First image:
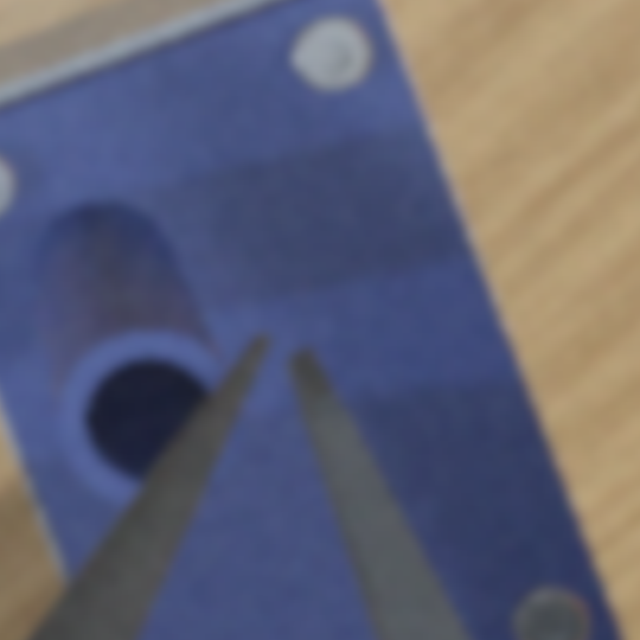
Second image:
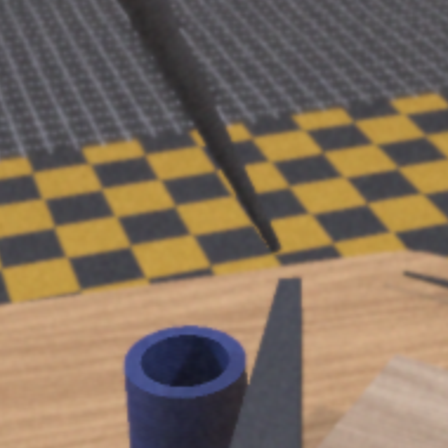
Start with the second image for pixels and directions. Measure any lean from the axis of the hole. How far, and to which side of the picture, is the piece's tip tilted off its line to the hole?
24.1° to the right
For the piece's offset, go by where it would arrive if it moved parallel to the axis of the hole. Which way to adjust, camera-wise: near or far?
Near.
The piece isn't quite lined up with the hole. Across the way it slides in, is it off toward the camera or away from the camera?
away
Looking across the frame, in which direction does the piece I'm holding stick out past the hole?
To the right.
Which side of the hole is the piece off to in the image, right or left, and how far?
Right, 10 mm
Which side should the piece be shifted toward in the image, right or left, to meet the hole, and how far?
Left, 10 mm
